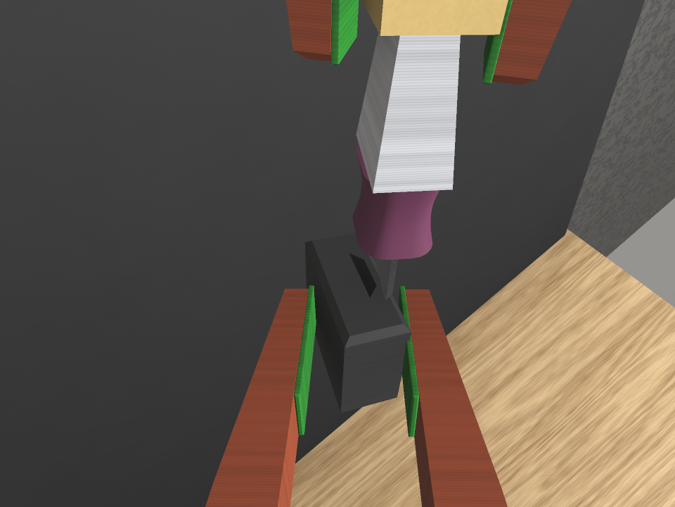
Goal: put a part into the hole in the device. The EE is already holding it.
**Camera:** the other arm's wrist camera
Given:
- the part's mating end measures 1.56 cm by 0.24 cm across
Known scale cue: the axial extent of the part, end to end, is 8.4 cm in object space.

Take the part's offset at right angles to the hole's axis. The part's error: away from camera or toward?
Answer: Toward the camera.

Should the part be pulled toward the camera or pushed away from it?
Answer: pushed

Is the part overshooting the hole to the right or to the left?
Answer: right

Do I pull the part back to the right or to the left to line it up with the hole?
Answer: left

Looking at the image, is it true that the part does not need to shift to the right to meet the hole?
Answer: Yes

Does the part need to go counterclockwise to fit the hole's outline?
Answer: Yes

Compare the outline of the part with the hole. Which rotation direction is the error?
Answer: Clockwise
